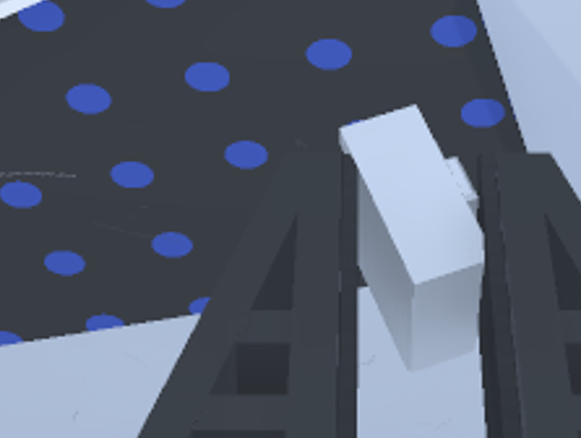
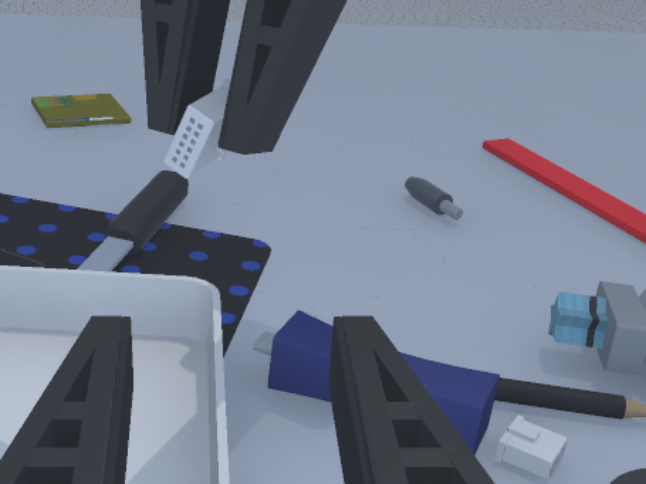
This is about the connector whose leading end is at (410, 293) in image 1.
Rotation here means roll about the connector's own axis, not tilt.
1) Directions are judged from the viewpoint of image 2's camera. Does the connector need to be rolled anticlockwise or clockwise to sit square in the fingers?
anticlockwise
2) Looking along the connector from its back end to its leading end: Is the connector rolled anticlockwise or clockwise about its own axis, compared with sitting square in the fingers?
anticlockwise
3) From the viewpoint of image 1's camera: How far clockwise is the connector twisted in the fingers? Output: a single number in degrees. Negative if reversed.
-22
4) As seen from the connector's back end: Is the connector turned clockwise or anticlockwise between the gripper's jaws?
anticlockwise
